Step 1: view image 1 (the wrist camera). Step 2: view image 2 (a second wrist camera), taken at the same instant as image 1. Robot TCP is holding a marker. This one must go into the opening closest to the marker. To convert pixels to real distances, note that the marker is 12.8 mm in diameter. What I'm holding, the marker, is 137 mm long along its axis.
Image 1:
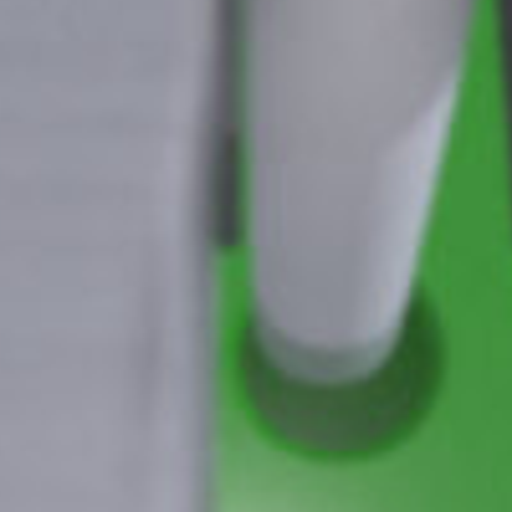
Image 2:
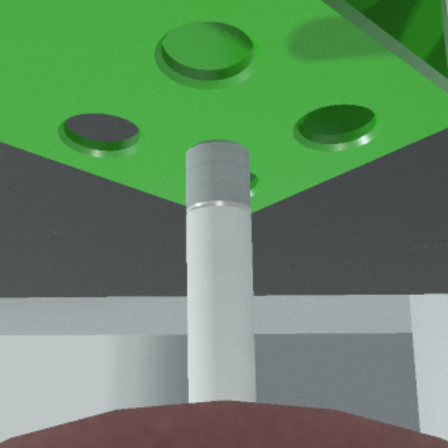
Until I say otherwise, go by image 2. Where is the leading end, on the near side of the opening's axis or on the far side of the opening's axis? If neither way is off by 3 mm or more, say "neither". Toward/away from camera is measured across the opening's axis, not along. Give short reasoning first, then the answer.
Leading end at (217, 150), opening at (207, 58)
Gap along the axis ≈ 21.5 mm
Pushed straight in, it lands at (217, 58)
Its miss has a component of 0.2 px to the far side
Scale that way ≈ 3.02 px/mm
Offset = 0.2 / 3.02 = 0.1 mm
Answer: neither

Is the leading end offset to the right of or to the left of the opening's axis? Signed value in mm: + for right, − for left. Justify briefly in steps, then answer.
Leading end at (217, 150), opening at (207, 58)
Gap along the axis ≈ 21.5 mm
Pushed straight in, it lands at (217, 58)
Its miss has a component of 10.0 px right
Scale that way ≈ 4.74 px/mm
Offset = 10.0 / 4.74 = 2.1 mm
Answer: 2.1

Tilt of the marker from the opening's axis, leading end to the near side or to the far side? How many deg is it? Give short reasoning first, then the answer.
If it were straight, the marker would be seen about 61° from end-on
It's seen about 68° from end-on
Its tail end leans 68 - 61 = 7° to the far side, so its leading end points to the near side
Answer: 7 degrees to the near side

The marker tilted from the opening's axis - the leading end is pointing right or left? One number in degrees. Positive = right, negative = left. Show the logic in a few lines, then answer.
Leading end at (217, 150)
30 mm back along its center line: (220, 296)
If it were straight, that would be at (217, 292)
The difference has a component of 3.6 px right
At about 5.21 px/mm, that's 3.6 / 5.21 = 0.7 mm
Its tail end leans asin(0.7 / 30) = 1° that way, so its leading end points left
Answer: -1

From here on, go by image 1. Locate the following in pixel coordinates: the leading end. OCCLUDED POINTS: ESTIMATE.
(326, 318)

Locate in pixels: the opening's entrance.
(336, 354)

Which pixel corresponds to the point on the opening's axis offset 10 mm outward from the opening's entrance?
(342, 339)

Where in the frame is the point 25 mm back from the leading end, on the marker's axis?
(335, 227)

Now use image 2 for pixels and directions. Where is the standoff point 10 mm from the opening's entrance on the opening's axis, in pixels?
(207, 99)

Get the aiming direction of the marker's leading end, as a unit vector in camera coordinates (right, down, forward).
[-0.02, -0.99, 0.15]

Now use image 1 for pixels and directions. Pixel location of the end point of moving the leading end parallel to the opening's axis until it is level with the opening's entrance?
(315, 353)
